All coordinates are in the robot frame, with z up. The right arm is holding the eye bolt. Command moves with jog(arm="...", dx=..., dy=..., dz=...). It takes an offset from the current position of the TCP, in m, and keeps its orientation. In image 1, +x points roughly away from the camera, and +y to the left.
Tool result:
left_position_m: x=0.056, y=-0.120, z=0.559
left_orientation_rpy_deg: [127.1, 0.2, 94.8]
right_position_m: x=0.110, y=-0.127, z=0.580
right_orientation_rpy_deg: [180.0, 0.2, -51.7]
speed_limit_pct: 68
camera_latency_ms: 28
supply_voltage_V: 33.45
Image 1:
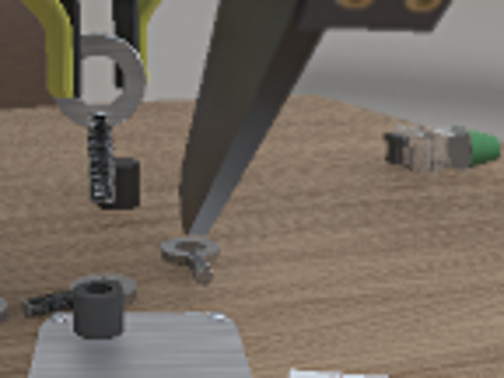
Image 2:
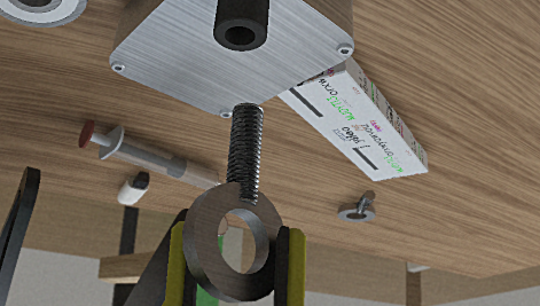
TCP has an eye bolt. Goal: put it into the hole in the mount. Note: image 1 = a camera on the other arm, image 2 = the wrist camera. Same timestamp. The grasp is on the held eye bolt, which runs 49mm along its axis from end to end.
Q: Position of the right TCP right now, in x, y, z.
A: x=0.110, y=-0.127, z=0.580
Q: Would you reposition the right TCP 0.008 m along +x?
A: jog(arm="right", dx=0.008, dy=0.000, dz=0.000)
